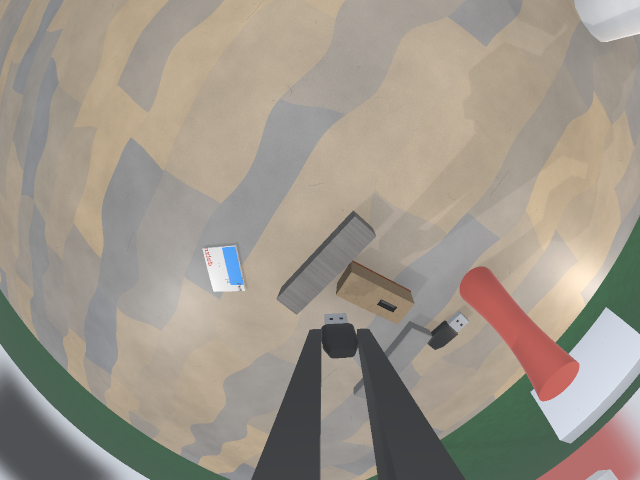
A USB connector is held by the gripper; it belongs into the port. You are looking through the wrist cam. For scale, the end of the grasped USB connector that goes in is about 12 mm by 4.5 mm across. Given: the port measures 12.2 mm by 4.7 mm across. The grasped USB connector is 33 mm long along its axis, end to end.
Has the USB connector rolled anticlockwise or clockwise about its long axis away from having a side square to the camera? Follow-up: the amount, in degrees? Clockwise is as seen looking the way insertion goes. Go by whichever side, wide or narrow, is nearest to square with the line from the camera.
clockwise, 10 deg
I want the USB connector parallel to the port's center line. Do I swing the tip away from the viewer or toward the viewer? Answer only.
toward
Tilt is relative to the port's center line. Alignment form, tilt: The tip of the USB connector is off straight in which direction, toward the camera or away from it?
The tip is off straight by 5° away from the camera.
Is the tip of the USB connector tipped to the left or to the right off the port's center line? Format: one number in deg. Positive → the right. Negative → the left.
-10
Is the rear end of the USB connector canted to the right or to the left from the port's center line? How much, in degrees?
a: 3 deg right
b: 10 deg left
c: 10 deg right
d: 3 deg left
c
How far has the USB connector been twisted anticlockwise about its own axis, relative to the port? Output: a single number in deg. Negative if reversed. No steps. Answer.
28
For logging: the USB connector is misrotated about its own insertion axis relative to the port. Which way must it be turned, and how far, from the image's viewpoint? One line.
clockwise 28 degrees
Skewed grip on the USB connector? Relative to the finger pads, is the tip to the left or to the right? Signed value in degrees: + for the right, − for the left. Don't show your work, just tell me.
-4
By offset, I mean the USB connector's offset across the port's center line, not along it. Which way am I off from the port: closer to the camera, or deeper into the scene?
Closer to the camera.
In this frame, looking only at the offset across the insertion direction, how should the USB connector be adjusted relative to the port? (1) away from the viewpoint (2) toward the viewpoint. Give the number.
1
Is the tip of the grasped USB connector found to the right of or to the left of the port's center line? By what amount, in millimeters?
left, 30.3 mm
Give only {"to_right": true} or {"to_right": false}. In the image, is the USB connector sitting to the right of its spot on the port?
{"to_right": false}
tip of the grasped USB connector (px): (335, 316)
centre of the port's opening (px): (387, 306)
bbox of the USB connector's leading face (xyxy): [324, 312, 345, 320]
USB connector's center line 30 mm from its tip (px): (341, 350)
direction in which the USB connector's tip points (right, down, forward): [-0.07, -0.28, 0.96]
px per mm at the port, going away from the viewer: 1.3
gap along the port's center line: 14.2 mm
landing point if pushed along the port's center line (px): (336, 302)
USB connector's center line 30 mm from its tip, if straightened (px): (331, 355)
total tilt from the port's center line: 11 deg
